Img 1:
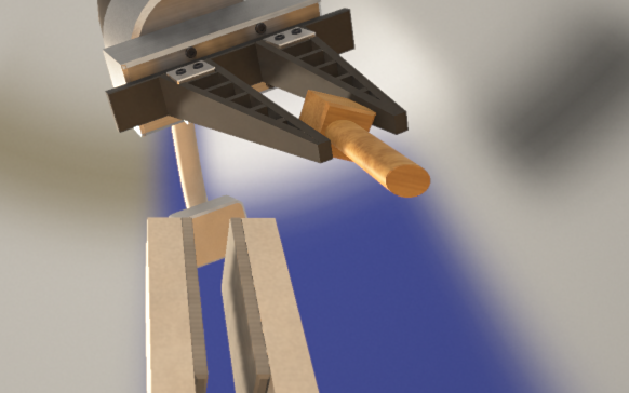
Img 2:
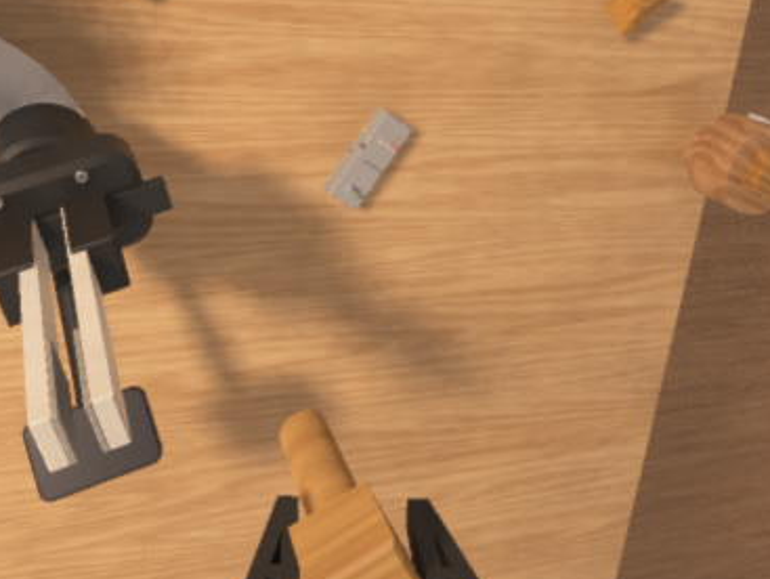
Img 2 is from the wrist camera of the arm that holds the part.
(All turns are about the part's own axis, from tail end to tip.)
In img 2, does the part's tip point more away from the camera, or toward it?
Away

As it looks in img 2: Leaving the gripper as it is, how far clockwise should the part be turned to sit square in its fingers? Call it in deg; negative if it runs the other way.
30

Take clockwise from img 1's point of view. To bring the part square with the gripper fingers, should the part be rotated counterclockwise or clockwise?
Counterclockwise
